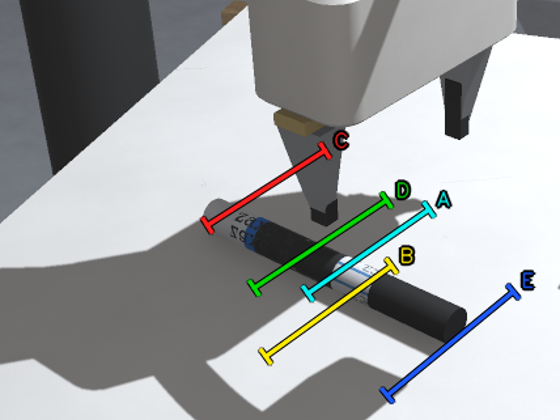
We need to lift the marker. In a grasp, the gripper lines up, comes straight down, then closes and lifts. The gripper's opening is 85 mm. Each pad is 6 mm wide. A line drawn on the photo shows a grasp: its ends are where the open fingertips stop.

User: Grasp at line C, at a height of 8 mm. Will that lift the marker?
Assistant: No.
